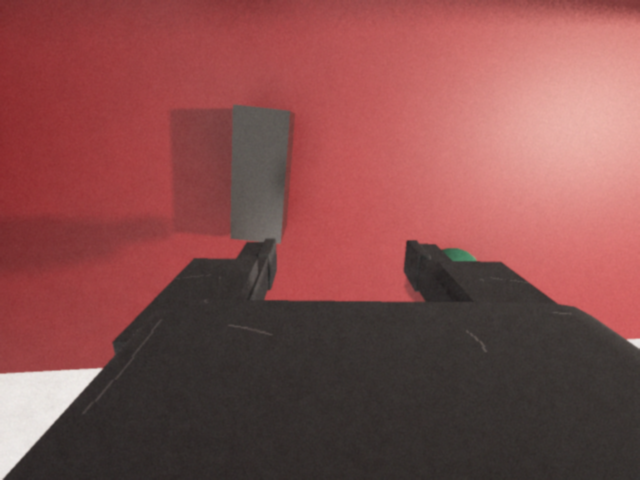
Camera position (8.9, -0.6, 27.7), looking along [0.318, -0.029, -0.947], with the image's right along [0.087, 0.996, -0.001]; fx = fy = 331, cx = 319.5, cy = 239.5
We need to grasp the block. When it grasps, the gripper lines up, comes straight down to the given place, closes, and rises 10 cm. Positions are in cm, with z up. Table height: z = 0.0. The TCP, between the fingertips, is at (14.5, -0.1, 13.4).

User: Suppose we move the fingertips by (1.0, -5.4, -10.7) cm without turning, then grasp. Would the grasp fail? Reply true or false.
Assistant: false

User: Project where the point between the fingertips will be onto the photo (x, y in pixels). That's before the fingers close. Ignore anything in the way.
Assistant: (265, 223)

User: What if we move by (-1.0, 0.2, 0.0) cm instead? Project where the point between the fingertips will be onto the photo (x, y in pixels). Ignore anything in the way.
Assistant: (344, 235)

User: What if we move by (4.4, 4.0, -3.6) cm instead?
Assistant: (407, 295)
